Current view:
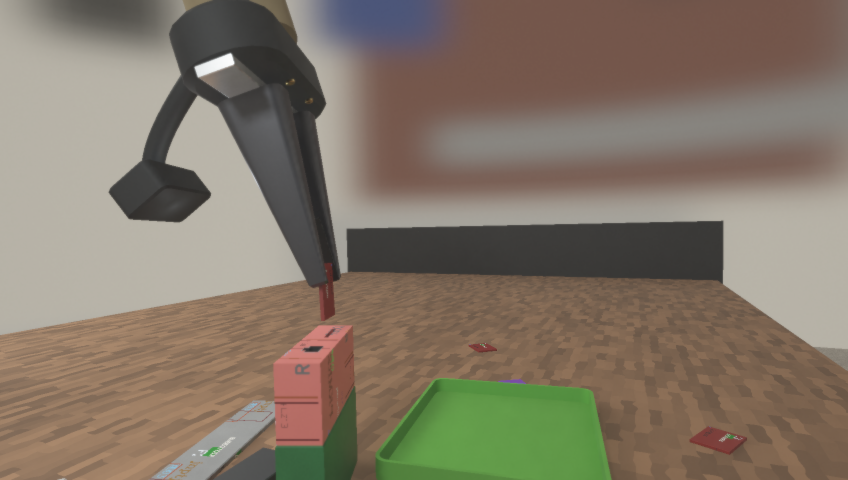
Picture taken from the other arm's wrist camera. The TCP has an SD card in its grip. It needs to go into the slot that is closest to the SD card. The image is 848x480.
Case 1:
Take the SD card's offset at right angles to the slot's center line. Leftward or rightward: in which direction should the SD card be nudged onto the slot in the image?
Rightward

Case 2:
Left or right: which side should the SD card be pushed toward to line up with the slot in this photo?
right

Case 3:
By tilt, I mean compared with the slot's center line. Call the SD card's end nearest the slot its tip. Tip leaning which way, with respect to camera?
Toward the camera.

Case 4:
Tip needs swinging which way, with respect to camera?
Away from the camera.

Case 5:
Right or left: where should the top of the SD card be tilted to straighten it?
right
